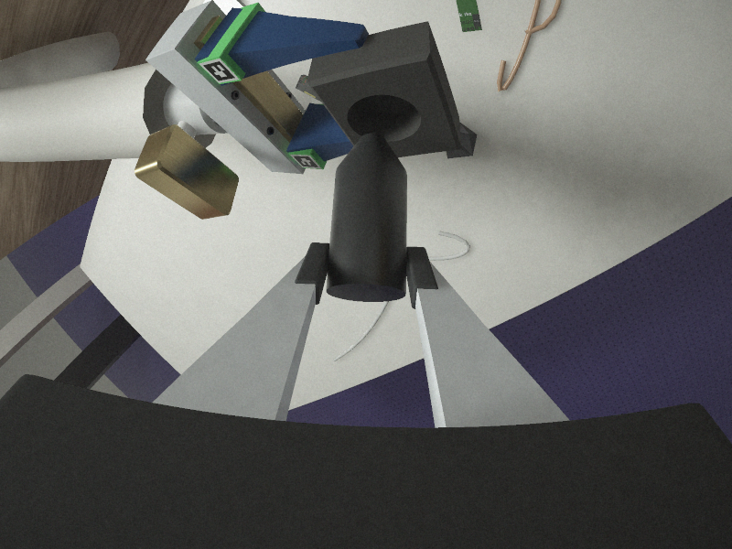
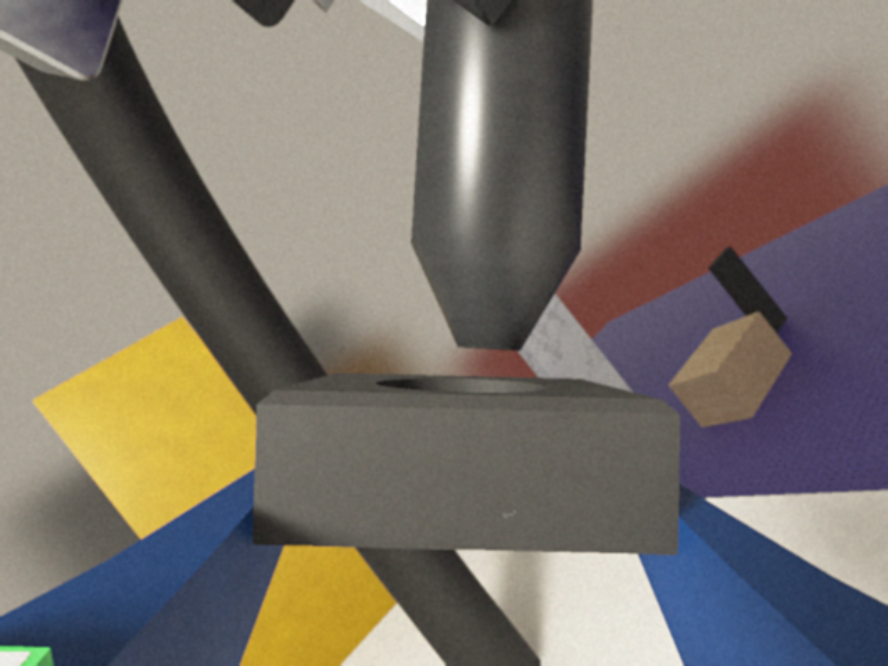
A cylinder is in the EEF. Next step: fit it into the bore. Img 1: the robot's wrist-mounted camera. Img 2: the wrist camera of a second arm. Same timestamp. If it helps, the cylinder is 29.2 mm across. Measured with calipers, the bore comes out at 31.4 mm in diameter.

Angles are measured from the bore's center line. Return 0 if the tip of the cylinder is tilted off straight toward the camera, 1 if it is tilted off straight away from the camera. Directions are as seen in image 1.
0
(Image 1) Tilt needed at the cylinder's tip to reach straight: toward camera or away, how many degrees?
Away, 2°
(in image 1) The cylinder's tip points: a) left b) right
a
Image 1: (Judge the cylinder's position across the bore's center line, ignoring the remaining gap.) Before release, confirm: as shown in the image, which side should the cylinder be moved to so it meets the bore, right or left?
Right
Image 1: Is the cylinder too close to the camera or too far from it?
Too far
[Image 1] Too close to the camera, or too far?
Too far.
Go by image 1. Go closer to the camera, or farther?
Closer.
